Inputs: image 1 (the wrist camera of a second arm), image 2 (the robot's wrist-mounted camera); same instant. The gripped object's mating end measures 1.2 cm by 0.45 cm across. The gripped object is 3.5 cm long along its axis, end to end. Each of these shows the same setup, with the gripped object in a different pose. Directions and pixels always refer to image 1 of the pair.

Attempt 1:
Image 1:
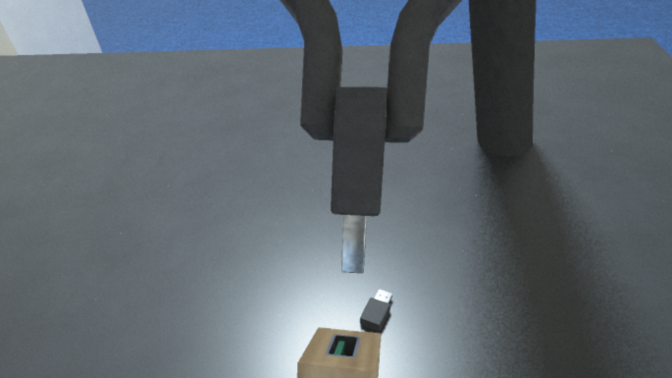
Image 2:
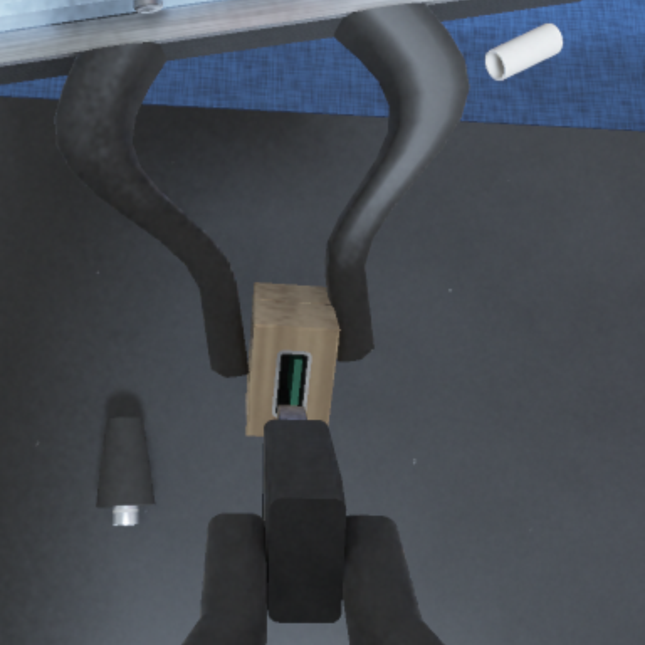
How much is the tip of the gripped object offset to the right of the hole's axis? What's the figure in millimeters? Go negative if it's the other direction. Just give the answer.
1.0

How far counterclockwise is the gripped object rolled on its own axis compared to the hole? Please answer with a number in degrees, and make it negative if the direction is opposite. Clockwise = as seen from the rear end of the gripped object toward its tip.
3

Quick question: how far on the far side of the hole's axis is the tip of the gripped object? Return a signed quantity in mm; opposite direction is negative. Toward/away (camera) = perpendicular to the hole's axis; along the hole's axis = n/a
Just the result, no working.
1.3

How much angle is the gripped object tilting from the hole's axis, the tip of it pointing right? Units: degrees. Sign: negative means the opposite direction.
1

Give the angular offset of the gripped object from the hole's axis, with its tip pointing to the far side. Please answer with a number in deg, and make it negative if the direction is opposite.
6

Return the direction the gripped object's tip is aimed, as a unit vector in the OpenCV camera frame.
[-0.02, 0.97, 0.23]

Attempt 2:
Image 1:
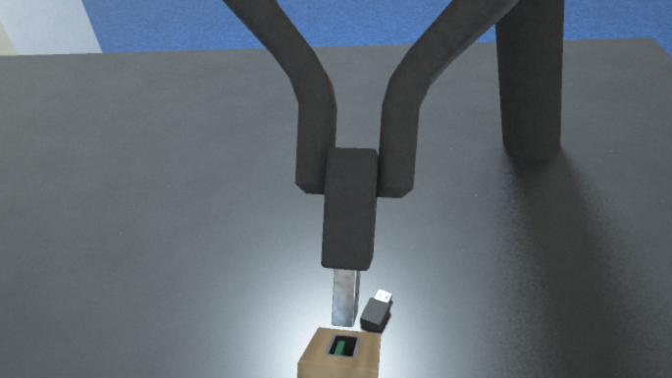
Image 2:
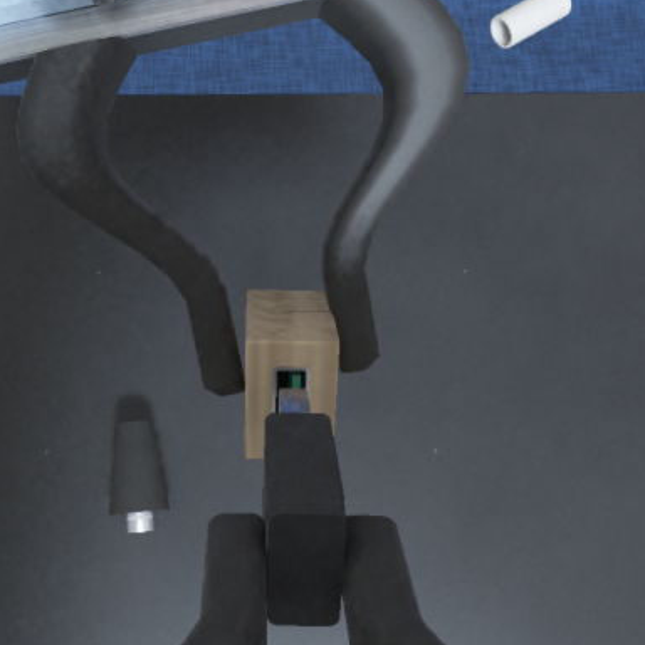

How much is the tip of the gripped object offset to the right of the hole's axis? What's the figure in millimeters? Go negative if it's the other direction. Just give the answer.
0.0

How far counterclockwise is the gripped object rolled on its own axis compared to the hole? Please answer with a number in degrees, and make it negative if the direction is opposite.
0

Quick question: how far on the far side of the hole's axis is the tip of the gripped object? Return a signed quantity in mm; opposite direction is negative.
0.0

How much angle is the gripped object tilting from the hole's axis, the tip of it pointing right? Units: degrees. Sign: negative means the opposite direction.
0

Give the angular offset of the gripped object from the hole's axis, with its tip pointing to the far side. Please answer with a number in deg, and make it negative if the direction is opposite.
0

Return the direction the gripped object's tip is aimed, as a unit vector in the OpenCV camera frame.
[-0.05, 0.99, 0.13]

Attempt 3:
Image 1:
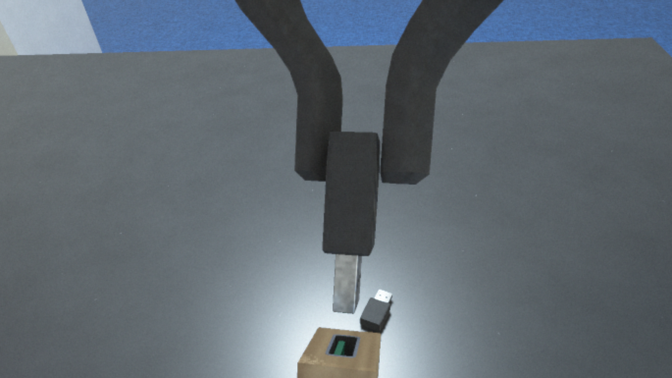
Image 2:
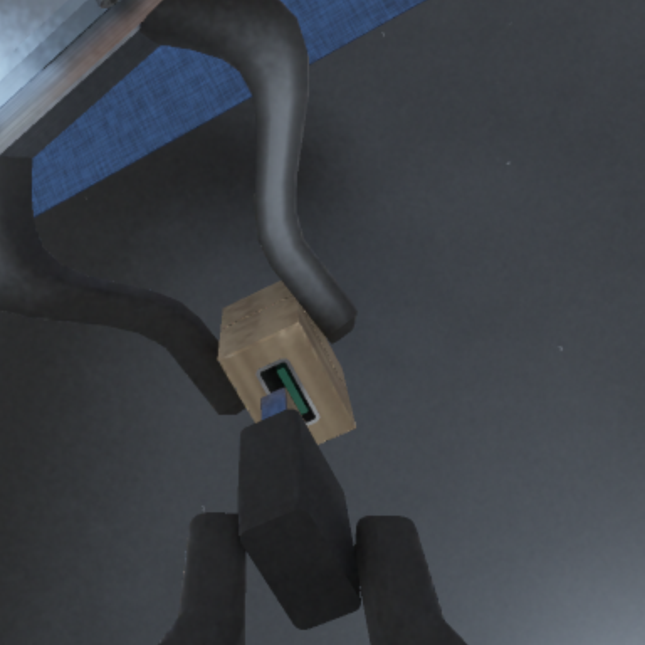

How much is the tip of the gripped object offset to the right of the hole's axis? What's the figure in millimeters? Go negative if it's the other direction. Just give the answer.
0.1

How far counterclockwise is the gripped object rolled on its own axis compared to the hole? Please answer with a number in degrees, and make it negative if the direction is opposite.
0

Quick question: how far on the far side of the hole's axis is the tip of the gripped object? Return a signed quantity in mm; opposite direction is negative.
-0.2

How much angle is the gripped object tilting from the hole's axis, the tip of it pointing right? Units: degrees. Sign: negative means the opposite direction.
0

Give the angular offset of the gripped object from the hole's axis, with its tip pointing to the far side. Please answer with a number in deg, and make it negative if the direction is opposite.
0

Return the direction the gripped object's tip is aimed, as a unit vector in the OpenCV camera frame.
[-0.05, 0.99, 0.13]

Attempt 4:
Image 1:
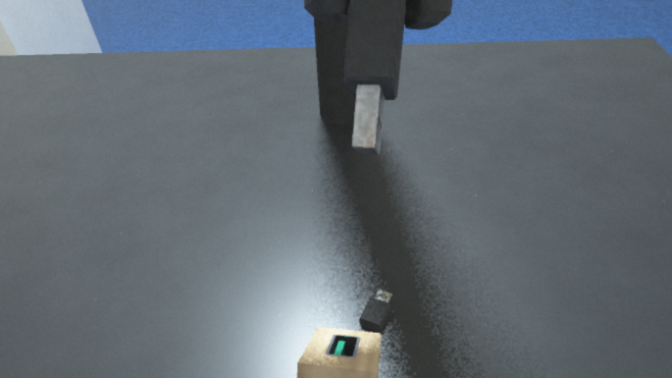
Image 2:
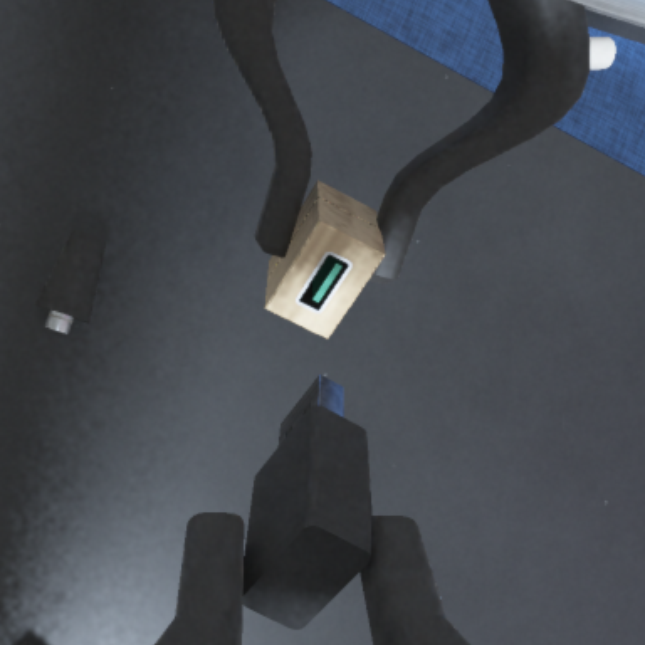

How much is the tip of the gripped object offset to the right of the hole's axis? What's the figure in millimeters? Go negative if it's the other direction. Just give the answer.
2.3

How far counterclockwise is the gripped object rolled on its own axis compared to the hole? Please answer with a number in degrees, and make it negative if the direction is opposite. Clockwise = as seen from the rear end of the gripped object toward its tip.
-3

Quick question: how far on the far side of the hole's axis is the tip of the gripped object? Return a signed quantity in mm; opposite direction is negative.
1.7

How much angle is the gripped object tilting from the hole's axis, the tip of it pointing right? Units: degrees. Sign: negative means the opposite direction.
-2

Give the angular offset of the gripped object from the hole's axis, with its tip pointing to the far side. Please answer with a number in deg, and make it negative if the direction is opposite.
-1

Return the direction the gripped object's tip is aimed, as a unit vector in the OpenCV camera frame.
[-0.08, 0.99, 0.12]

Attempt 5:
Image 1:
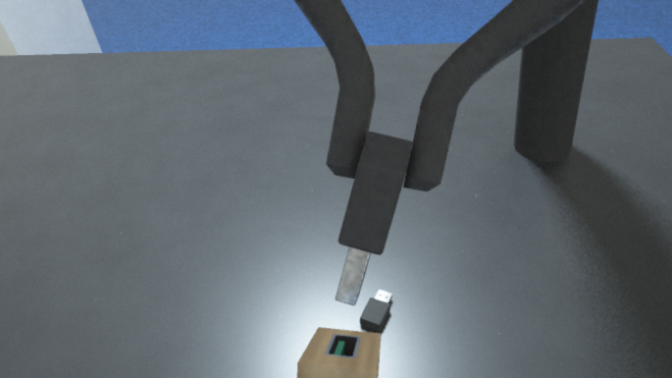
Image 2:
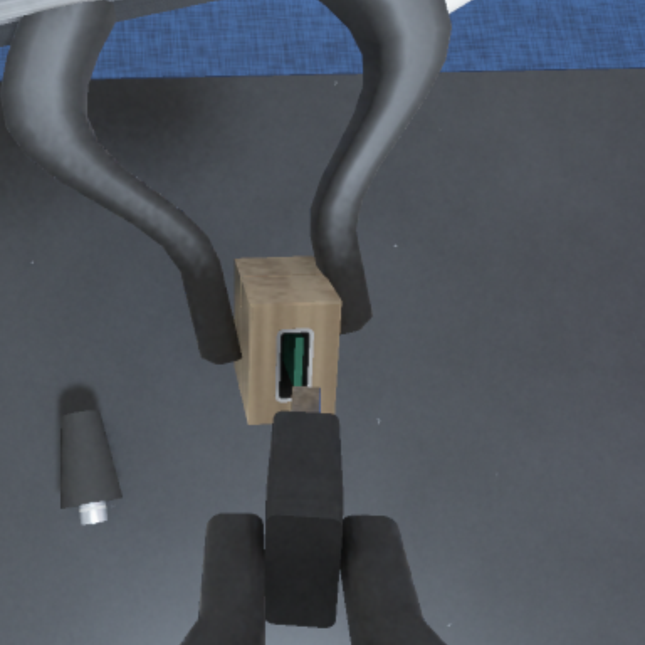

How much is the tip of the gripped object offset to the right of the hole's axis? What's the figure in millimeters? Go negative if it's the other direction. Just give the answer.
0.2

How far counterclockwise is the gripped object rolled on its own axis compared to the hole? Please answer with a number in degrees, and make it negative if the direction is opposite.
0

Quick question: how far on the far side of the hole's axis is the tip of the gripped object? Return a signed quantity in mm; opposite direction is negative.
4.7

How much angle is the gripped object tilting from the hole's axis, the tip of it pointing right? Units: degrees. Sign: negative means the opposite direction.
-12

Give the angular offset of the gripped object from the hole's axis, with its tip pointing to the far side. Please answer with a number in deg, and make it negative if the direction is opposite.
0

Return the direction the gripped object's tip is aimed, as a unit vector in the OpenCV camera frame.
[-0.25, 0.96, 0.15]
